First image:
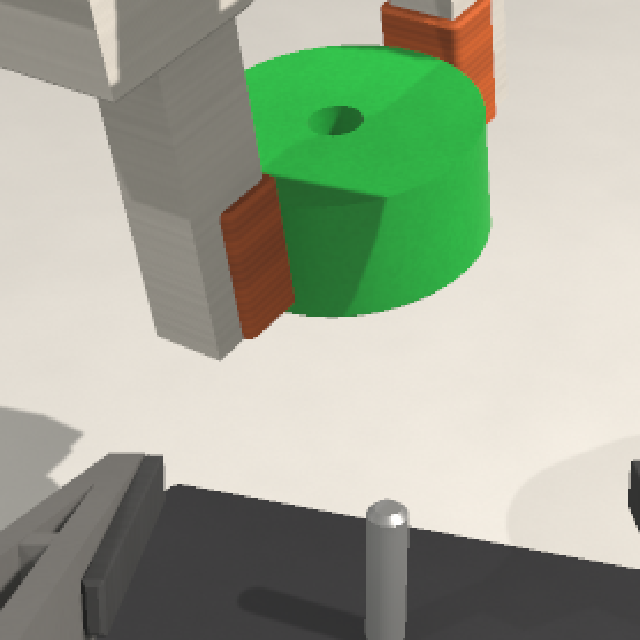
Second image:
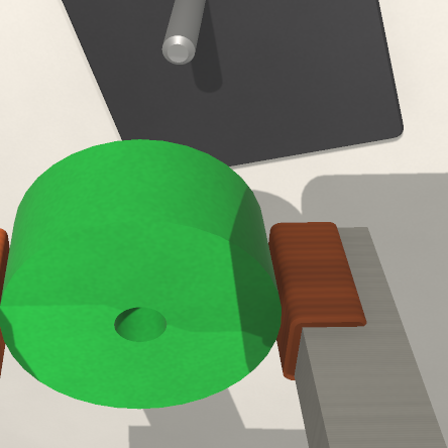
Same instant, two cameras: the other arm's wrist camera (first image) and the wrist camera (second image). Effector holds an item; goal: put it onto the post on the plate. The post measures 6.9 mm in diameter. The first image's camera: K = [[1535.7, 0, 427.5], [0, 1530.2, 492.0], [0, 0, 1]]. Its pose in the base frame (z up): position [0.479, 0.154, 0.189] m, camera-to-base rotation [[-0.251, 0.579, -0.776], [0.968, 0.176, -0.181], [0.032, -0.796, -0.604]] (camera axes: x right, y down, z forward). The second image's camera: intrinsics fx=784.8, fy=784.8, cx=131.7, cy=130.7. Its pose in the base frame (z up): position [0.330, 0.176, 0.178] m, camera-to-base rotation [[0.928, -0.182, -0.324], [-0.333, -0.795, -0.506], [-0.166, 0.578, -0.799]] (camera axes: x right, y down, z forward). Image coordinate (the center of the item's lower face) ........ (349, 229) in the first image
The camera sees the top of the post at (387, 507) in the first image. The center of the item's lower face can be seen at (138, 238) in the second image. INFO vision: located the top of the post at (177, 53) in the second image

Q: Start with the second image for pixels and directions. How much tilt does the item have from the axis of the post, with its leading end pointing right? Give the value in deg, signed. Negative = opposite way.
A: -10

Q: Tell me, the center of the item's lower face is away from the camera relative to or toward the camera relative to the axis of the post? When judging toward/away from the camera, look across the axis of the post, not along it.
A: Away

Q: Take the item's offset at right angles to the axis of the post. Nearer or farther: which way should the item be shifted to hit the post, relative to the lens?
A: Nearer

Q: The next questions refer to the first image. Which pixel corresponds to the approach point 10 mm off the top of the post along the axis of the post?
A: (388, 457)

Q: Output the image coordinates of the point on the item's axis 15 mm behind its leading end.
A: (338, 140)

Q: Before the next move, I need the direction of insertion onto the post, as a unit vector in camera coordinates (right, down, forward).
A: [-0.03, 0.80, 0.60]

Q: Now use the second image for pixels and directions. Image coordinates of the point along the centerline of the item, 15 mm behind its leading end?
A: (140, 307)

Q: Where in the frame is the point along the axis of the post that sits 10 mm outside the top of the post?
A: (171, 78)

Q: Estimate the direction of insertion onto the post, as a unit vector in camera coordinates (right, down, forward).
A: [0.17, -0.58, 0.80]

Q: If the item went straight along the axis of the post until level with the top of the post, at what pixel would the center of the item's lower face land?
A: (173, 86)

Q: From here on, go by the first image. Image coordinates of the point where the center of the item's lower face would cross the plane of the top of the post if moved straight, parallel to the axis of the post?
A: (349, 487)
